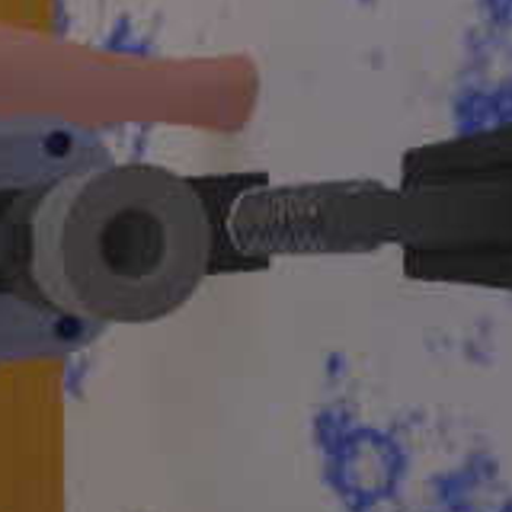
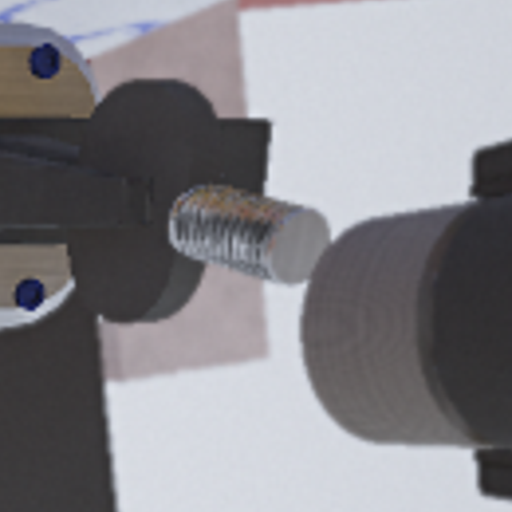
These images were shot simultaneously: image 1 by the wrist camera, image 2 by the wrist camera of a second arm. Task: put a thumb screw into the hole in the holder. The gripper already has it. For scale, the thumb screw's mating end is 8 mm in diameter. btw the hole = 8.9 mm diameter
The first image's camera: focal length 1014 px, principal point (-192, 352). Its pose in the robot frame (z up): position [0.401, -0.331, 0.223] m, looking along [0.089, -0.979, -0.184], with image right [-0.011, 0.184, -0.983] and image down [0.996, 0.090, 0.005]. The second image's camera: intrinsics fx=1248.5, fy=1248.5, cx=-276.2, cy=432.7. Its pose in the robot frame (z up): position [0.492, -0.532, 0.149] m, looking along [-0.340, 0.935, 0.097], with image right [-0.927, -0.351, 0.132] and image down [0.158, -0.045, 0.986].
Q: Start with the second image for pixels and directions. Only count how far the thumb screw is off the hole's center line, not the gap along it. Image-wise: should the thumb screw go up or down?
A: Down
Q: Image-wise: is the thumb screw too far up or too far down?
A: Too far up
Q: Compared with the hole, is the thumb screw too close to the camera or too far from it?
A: Too far
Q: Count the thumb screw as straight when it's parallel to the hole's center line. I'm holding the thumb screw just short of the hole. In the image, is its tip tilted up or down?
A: Down
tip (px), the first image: (250, 222)
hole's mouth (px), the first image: (136, 243)
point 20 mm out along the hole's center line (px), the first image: (226, 240)
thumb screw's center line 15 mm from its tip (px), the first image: (374, 215)
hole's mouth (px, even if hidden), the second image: (388, 331)
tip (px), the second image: (301, 248)
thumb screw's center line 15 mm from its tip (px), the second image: (195, 218)
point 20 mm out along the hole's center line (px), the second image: (224, 341)
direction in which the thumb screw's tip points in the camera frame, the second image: [0.36, 0.34, -0.87]
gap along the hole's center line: 11.1 mm
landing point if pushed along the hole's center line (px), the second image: (399, 233)
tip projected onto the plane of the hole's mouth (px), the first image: (198, 225)
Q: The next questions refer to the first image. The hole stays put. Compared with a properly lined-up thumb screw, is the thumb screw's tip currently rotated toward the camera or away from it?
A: The tip is rotated 19° toward the camera.
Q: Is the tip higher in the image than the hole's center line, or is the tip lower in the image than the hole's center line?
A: higher
